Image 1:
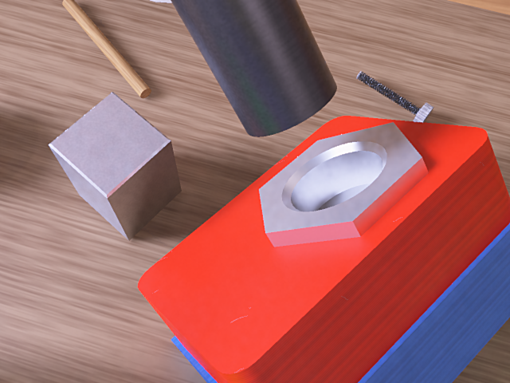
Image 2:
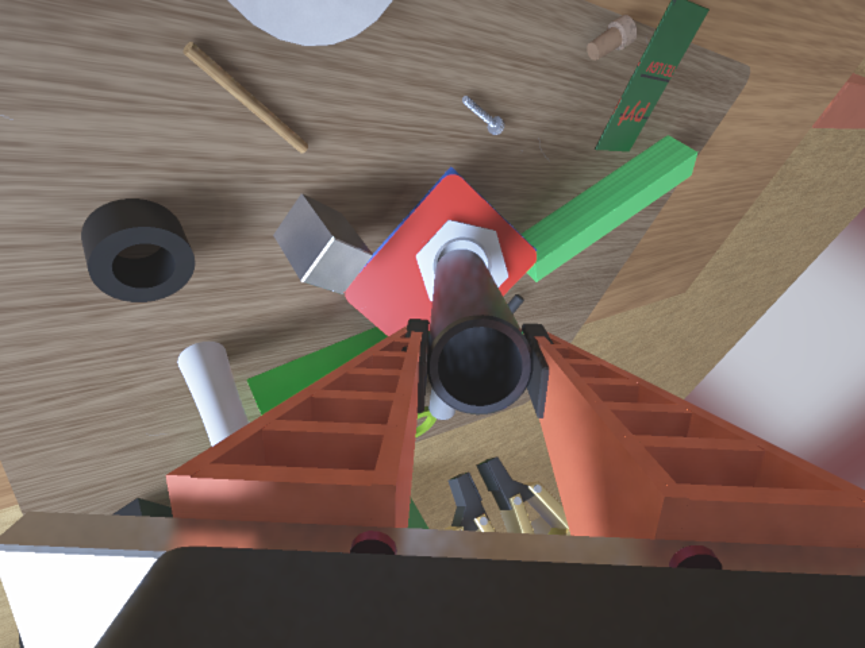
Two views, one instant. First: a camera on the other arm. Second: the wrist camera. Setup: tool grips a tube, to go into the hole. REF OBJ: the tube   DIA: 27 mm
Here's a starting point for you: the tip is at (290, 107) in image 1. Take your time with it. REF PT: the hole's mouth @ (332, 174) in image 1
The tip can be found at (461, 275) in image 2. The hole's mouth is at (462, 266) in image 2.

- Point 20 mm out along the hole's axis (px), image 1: (302, 116)
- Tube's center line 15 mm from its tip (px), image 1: (264, 58)
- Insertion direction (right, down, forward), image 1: [0.47, 0.77, 0.42]
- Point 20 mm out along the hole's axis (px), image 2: (463, 272)
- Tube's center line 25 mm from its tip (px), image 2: (463, 285)
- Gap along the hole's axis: 24.0 mm
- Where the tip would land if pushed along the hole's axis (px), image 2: (459, 267)
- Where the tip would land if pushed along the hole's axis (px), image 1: (327, 177)

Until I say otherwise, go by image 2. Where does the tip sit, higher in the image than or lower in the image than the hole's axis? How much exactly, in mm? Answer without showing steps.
0.6 mm lower

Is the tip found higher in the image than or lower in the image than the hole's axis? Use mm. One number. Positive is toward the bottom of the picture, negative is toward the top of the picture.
+0.6

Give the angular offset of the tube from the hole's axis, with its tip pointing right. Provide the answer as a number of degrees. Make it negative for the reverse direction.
0

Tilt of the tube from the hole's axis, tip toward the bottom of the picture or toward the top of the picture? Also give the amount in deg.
0°
